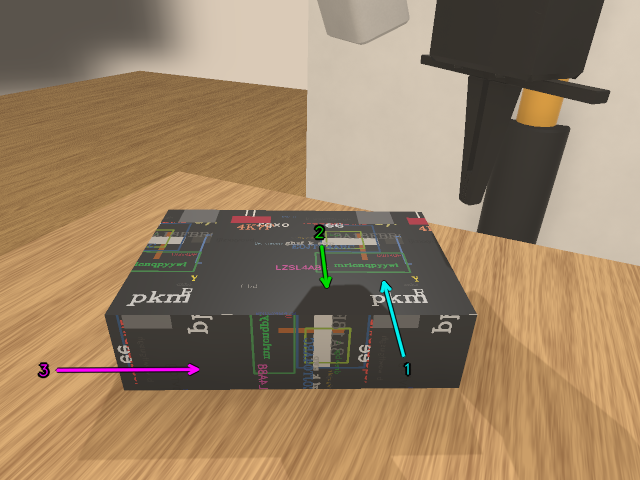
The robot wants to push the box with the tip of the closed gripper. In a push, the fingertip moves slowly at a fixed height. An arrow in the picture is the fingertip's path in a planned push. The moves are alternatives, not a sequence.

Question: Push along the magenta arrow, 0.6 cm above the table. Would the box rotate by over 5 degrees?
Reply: Yes

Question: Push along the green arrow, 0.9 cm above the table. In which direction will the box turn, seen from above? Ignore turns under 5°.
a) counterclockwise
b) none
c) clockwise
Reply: c
